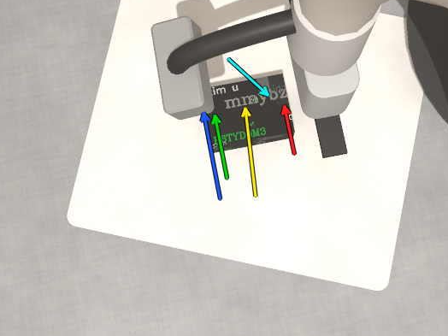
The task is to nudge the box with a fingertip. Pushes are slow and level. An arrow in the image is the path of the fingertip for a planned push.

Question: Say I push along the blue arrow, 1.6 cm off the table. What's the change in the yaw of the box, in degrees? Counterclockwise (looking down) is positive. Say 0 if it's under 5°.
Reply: -39
